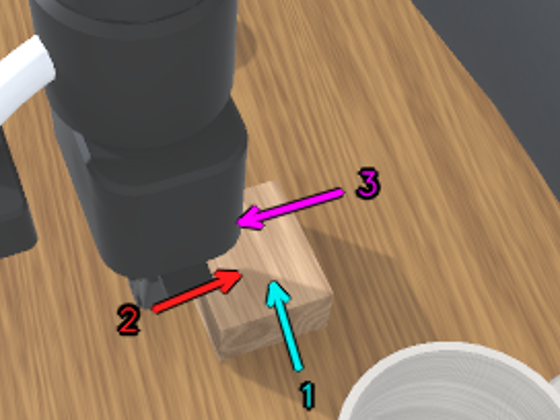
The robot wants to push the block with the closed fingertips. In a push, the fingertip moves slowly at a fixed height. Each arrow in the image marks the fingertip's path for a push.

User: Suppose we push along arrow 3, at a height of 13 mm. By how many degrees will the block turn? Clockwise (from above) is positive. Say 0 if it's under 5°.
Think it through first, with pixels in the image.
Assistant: The push goes from (340, 192) to (241, 222).
In the image, it goes mostly left.
The center of mass is at (248, 269).
The push's line passes above the center of mass.
Pushing left, above the center of mass, turns it counterclockwise.
Answer: -26
